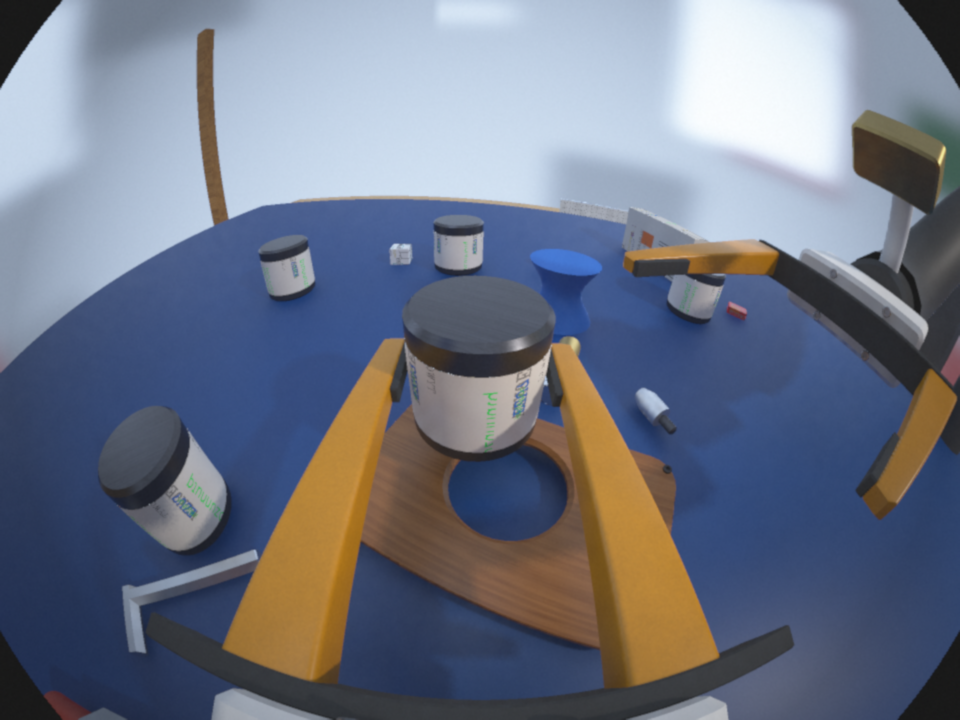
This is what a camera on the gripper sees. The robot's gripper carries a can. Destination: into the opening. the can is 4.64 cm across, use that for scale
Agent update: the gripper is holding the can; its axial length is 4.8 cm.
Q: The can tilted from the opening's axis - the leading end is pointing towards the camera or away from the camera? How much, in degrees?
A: 0.0°

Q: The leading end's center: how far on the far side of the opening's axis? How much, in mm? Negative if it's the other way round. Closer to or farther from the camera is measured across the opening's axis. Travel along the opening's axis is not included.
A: 17.6

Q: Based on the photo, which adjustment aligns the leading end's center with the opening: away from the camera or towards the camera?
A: towards
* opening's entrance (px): (509, 483)
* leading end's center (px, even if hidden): (475, 416)
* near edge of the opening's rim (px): (505, 538)
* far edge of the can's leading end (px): (480, 381)
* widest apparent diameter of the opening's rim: 122 px
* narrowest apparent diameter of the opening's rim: 101 px
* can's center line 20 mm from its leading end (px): (476, 376)
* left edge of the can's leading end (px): (421, 410)
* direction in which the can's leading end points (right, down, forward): [-0.03, 0.80, 0.60]
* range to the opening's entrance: 13.6 cm
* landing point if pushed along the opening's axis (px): (474, 445)
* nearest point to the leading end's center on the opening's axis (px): (514, 456)
